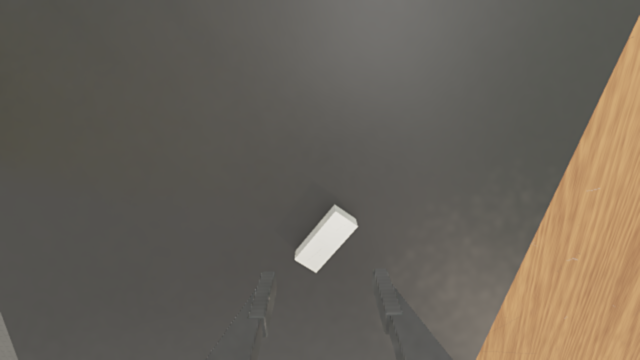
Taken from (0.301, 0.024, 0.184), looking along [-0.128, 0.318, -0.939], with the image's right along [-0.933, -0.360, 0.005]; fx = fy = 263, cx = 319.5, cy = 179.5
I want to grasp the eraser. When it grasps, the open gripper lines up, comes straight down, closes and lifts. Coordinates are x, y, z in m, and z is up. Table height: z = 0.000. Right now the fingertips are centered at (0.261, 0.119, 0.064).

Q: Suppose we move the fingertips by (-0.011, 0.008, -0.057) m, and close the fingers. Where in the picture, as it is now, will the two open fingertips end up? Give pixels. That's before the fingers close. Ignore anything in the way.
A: (297, 241) and (366, 239)

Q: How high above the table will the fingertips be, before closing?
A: 0.007 m

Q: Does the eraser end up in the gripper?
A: Yes

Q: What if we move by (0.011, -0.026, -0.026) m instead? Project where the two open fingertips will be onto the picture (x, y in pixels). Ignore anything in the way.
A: (277, 213) and (365, 211)

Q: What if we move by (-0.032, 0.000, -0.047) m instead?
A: (327, 248) and (399, 246)
